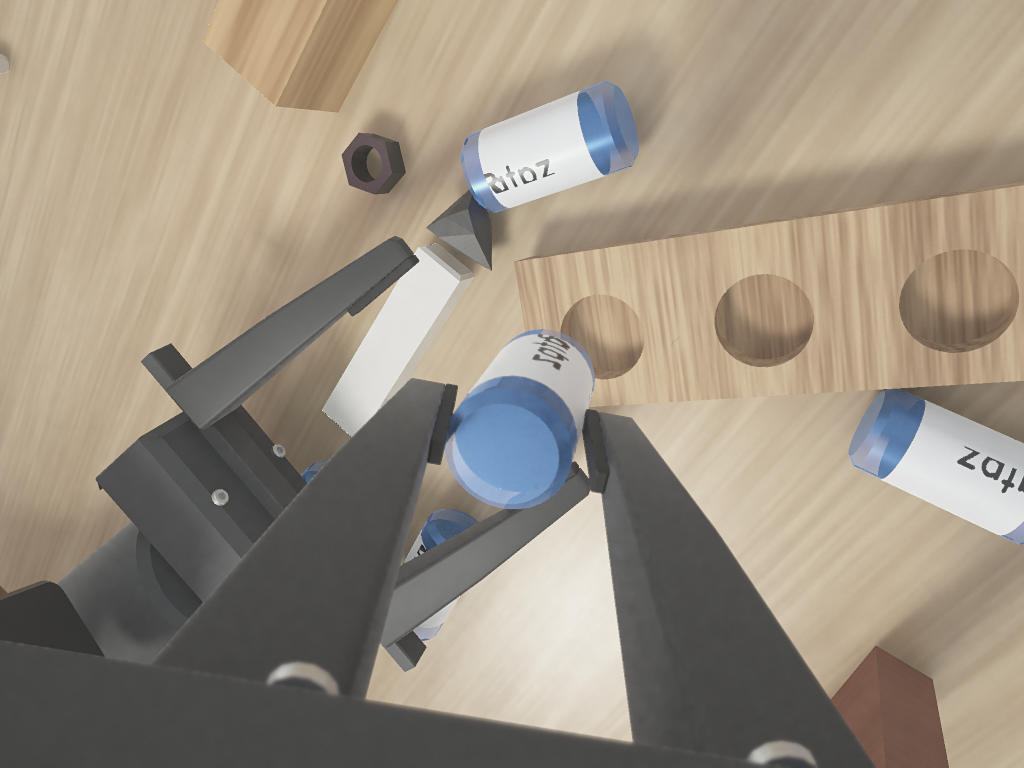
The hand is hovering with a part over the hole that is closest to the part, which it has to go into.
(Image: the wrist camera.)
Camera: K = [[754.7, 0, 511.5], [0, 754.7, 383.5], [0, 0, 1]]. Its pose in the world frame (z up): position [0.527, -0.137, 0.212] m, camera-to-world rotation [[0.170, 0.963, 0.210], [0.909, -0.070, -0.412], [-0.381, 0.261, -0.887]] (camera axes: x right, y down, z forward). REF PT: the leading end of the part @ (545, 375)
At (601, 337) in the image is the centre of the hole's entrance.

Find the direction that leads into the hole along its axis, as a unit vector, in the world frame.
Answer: [0.00, 0.00, -1.00]
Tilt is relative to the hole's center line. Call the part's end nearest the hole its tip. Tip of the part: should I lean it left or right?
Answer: Right.
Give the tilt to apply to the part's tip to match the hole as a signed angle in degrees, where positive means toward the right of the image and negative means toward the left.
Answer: +11°
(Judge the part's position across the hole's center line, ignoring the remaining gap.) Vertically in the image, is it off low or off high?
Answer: High
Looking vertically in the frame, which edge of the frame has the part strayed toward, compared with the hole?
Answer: The top edge
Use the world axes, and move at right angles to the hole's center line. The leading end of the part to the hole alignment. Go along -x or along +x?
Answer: +x
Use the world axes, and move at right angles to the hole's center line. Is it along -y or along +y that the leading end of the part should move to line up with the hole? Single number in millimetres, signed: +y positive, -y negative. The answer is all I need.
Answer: -0.5
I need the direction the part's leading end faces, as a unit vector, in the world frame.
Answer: [-0.07, -0.18, -0.98]
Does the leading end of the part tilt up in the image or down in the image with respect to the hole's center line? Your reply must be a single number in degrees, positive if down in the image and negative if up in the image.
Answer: -2
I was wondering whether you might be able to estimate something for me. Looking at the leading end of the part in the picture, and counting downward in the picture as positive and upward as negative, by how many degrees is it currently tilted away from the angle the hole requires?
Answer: -2°
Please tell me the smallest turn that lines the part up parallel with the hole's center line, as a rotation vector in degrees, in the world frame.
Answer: [11, -4, 0]
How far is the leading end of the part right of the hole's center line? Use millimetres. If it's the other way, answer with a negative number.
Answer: 0.3
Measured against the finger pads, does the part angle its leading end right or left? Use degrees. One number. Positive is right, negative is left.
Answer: 10
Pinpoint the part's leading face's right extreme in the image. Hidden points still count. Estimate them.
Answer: (586, 377)
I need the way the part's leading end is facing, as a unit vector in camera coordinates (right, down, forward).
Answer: [0.20, -0.31, 0.93]
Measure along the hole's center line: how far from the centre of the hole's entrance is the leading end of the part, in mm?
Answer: 46.0 mm
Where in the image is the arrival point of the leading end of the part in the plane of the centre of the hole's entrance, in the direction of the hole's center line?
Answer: (602, 333)
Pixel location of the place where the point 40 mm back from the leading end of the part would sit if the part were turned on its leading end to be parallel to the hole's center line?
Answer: (467, 432)
